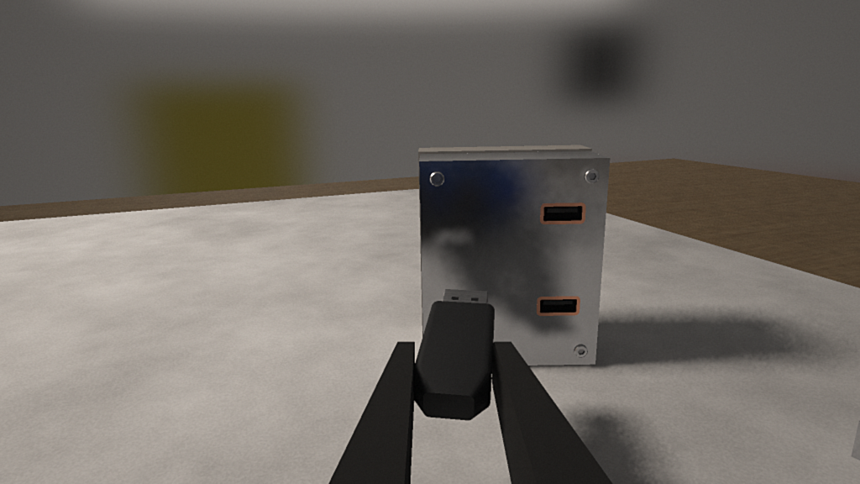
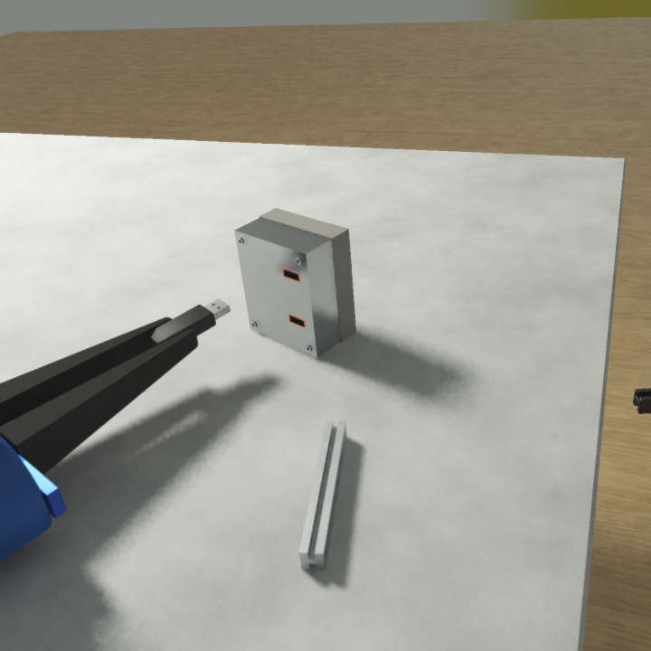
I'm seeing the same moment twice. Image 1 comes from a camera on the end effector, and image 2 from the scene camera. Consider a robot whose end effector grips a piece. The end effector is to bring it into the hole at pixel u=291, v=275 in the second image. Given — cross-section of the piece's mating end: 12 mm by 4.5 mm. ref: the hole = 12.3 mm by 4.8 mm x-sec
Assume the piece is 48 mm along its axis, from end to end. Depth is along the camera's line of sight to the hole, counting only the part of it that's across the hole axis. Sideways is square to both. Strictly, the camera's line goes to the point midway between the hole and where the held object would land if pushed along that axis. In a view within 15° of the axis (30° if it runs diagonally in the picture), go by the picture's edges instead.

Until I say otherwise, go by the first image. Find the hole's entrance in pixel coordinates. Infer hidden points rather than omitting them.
(562, 213)
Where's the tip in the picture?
(466, 297)
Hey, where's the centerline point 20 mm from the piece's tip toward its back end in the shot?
(460, 333)
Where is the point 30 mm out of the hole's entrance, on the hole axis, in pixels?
(590, 237)
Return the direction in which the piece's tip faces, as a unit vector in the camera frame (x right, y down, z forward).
[0.14, -0.35, 0.93]
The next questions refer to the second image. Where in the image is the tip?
(224, 304)
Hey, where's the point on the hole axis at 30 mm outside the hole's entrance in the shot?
(254, 297)
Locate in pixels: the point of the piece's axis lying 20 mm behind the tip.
(196, 320)
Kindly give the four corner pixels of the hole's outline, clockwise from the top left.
(283, 268), (298, 274), (299, 281), (284, 276)
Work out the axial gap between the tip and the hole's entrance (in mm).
27
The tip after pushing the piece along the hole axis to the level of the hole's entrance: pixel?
(256, 286)
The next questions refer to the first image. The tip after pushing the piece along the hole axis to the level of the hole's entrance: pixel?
(460, 267)
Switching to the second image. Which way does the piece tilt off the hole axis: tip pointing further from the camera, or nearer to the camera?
Nearer
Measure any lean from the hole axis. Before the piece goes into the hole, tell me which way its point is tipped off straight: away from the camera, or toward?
Toward
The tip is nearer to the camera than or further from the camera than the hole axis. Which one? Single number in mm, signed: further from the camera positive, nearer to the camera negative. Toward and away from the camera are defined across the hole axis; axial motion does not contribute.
37
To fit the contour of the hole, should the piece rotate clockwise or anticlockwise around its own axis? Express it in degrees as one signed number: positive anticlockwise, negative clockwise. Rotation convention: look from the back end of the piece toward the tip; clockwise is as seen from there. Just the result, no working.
1
